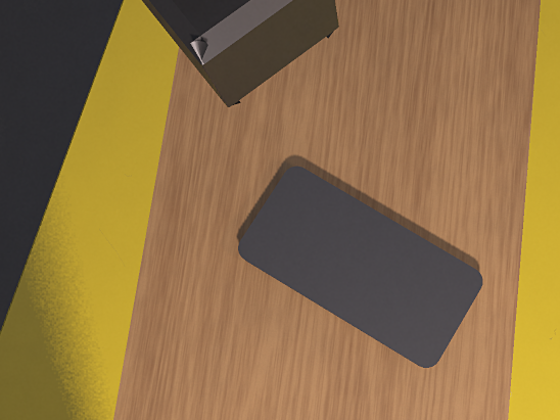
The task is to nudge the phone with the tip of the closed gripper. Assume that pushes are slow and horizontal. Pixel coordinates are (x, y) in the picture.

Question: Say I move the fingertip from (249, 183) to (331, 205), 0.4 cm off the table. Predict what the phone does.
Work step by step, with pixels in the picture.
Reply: In the picture, it goes mostly right.
The center of mass is at (360, 265).
The push's line passes above the center of mass.
Pushing right, above the center of mass, turns it clockwise.
Answer: It slides, and turns clockwise by about 15° (seen from above).
